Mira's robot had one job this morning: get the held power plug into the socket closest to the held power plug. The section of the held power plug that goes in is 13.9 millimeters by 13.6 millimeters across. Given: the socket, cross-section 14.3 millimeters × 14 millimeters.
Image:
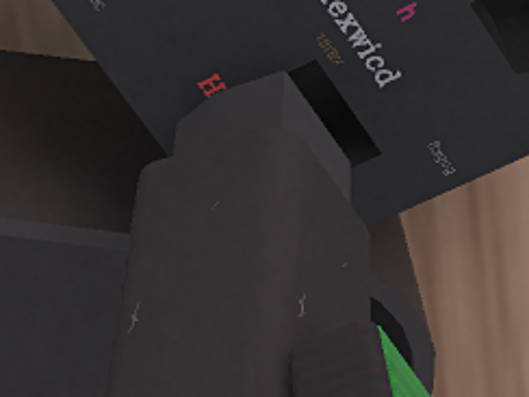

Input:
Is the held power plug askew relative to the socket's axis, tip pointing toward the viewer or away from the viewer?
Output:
Toward
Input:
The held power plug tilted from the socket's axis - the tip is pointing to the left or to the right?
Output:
Right
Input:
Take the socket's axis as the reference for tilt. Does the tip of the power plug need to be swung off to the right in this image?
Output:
No.
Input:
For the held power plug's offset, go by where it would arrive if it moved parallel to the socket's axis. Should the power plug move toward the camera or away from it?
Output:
away
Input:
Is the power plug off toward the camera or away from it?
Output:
toward
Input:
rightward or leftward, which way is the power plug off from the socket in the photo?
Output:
leftward
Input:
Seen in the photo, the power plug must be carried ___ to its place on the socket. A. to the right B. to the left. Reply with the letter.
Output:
A
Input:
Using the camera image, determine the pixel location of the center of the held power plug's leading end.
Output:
[258, 133]
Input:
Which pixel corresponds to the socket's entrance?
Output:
[289, 135]
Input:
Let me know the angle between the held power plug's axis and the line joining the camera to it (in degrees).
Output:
46 deg
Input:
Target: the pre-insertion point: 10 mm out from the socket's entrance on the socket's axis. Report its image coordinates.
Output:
[301, 203]
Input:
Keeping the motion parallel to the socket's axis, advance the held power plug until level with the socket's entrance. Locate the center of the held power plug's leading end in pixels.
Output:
[257, 124]
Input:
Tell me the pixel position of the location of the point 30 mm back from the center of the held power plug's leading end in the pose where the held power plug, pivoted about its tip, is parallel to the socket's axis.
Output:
[293, 371]
